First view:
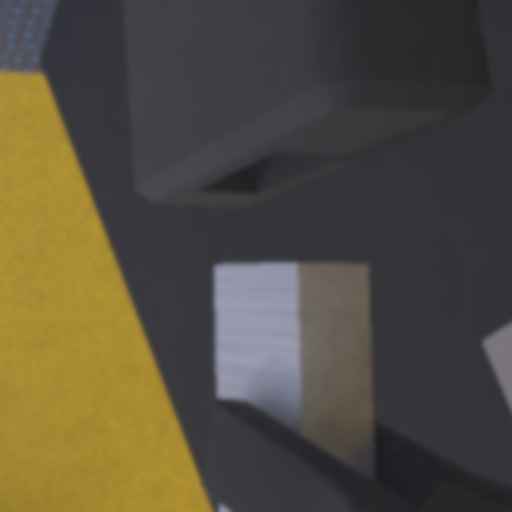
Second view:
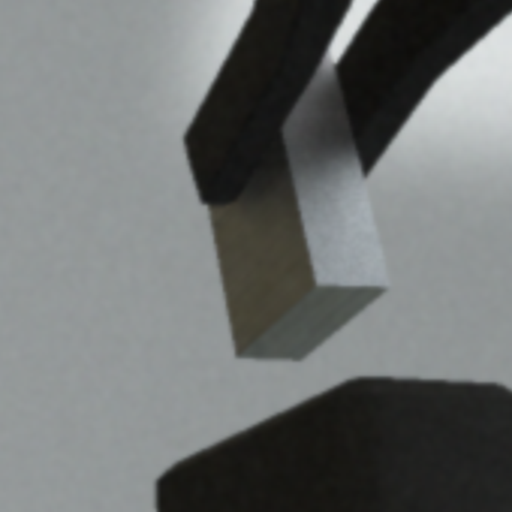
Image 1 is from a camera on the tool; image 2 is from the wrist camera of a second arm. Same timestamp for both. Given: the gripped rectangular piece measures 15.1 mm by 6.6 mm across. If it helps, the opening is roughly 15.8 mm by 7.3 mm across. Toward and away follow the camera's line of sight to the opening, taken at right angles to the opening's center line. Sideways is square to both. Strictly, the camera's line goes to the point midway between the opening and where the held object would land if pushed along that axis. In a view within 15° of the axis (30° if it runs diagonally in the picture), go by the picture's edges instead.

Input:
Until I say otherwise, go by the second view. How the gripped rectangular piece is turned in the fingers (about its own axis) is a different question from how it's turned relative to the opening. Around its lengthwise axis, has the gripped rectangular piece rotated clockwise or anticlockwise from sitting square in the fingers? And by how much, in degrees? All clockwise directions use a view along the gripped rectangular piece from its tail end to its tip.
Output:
0 degrees
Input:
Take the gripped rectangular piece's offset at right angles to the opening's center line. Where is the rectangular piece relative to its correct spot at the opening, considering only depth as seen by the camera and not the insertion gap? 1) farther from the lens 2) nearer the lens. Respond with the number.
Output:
2
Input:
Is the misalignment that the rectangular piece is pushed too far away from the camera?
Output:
No
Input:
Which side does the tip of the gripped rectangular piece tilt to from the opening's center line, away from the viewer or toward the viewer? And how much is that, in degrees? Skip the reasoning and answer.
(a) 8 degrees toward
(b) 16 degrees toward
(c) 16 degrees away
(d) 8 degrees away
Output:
a
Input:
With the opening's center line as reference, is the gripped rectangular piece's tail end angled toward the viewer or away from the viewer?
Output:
Away
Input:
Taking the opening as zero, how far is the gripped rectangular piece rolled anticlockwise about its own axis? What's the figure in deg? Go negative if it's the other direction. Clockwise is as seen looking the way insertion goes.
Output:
1
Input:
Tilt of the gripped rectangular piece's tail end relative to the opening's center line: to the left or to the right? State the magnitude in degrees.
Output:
6 degrees left
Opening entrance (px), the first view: (265,174)
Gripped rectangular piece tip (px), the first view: (285,264)
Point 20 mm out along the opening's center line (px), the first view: (283,352)
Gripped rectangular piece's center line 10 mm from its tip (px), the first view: (287,358)
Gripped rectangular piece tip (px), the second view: (308,325)
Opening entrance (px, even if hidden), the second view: (294,438)
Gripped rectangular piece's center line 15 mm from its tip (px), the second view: (280,198)
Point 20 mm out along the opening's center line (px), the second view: (281,250)
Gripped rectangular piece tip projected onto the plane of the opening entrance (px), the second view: (316,432)
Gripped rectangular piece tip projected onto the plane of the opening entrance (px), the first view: (275,167)
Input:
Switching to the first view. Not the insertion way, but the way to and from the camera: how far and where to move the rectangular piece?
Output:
2.7 mm farther from the camera
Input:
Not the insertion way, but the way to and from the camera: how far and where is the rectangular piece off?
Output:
2.7 mm too close to the camera
